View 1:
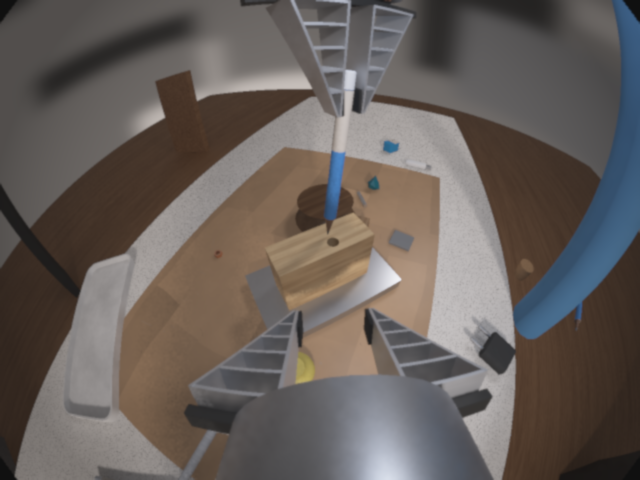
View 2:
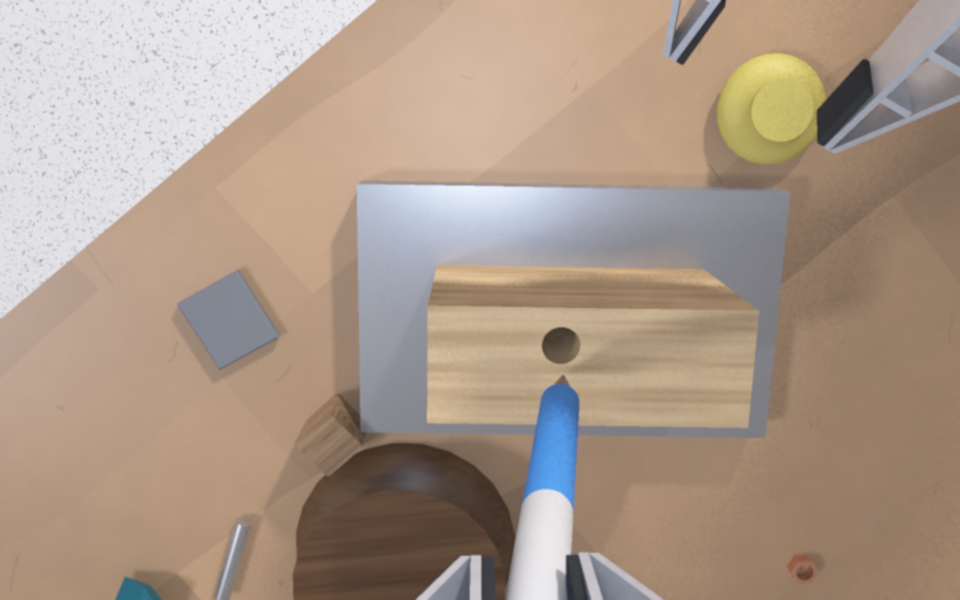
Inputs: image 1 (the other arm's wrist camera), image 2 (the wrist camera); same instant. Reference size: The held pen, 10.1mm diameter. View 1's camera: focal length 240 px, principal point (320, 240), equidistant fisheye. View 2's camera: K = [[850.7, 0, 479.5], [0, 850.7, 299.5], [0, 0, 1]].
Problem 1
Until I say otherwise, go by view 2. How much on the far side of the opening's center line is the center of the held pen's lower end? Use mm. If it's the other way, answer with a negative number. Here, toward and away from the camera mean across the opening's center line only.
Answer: 8.0
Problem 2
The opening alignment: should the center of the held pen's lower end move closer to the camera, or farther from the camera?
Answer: Closer
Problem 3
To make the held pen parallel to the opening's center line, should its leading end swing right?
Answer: No
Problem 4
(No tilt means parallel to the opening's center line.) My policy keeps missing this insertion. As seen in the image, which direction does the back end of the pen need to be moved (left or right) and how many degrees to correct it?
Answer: Right, 8 degrees
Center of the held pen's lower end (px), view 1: (327, 234)
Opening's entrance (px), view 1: (333, 242)
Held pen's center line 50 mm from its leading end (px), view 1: (334, 184)
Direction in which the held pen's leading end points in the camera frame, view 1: [-0.08, 0.74, 0.67]
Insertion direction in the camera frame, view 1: [0.03, 0.68, 0.73]
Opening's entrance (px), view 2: (561, 345)
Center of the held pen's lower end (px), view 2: (563, 376)
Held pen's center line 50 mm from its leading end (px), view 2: (554, 452)
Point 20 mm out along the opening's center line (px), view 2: (568, 367)
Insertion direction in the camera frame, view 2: [0.00, -0.23, 0.97]
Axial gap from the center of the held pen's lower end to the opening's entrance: 2.9 mm
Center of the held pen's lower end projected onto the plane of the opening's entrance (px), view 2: (562, 373)
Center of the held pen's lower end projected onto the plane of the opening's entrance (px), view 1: (327, 236)
